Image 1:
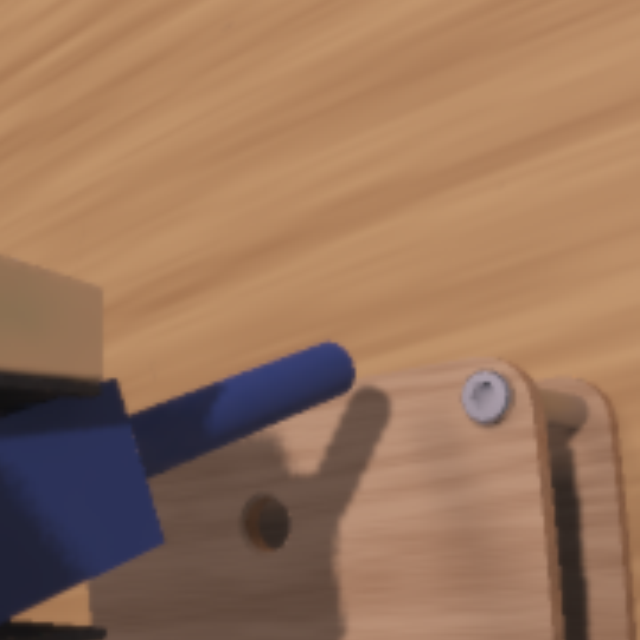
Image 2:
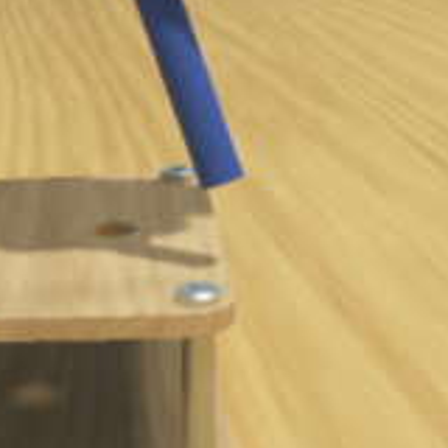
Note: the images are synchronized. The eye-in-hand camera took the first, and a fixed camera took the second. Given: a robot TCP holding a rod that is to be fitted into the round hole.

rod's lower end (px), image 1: (332, 369)
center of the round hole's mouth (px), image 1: (264, 524)
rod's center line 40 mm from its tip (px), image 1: (86, 468)
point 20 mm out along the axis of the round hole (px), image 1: (170, 527)
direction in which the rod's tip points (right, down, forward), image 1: [0.66, -0.33, 0.68]
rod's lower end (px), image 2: (222, 181)
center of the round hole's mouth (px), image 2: (112, 228)
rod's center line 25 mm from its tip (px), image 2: (168, 28)
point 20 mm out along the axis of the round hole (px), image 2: (108, 118)
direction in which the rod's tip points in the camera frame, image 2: [0.36, 0.92, 0.15]
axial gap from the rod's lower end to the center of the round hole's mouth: 14.3 mm
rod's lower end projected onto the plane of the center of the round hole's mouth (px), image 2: (222, 268)
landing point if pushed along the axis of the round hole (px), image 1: (392, 379)
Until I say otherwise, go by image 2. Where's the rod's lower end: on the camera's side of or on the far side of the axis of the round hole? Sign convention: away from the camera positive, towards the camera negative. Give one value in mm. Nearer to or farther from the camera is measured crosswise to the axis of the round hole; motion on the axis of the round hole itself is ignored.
-22.5
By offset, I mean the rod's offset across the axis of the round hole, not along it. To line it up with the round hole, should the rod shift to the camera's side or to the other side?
the other side
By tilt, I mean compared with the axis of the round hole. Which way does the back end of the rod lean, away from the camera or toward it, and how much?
Away from the camera, 7 degrees.
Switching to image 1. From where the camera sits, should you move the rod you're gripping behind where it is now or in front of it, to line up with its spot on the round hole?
Behind
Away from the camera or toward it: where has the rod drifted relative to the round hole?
Toward it
